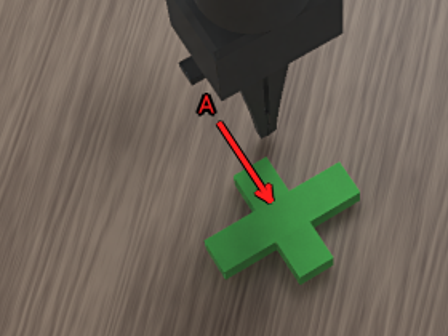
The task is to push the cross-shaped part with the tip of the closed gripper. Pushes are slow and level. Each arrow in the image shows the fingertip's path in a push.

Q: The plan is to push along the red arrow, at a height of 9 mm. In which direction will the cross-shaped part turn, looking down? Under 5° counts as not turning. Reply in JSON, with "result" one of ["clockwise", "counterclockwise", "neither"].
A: {"result": "neither"}
